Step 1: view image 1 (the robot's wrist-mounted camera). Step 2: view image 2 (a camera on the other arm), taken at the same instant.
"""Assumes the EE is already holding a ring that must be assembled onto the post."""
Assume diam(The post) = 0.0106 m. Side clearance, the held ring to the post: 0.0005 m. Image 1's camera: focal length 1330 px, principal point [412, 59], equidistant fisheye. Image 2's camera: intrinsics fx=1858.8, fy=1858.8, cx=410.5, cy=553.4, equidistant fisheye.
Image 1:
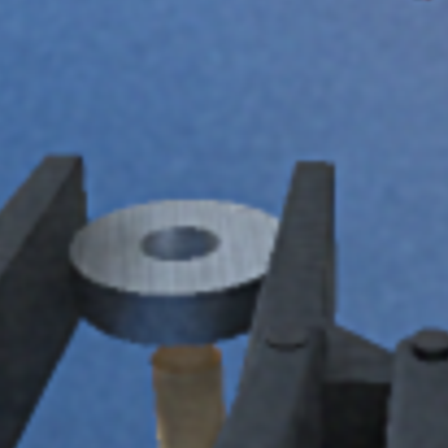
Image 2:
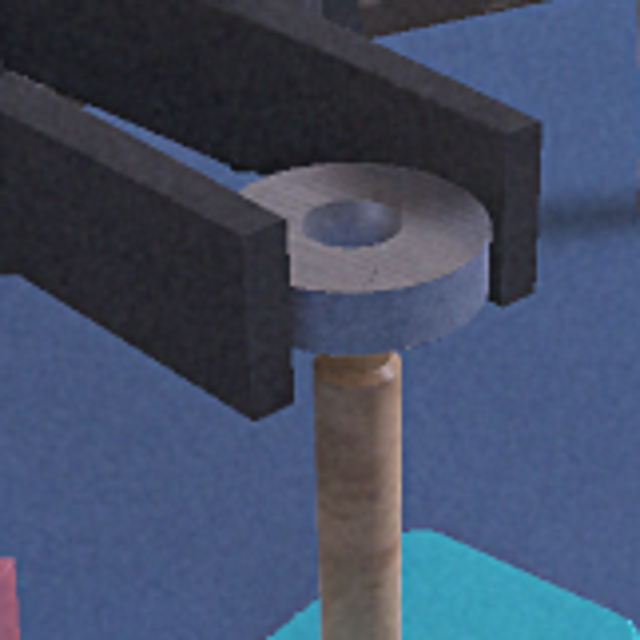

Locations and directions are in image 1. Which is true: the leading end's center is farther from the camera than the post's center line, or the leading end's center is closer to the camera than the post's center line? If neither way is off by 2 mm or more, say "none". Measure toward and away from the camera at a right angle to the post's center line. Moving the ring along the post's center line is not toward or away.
none
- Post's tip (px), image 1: [185, 349]
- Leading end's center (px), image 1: [183, 294]
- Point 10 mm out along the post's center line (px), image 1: [181, 289]
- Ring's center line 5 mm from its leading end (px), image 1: [181, 263]
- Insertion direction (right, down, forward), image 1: [-0.01, 0.95, 0.30]
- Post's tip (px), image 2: [356, 354]
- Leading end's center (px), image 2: [352, 285]
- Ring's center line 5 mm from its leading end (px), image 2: [351, 247]
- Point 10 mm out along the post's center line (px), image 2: [355, 281]
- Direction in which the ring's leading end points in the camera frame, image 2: [-0.01, 0.79, 0.62]
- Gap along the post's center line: 0.0095 m
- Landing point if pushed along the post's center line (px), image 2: [353, 354]
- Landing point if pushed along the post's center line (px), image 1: [186, 351]
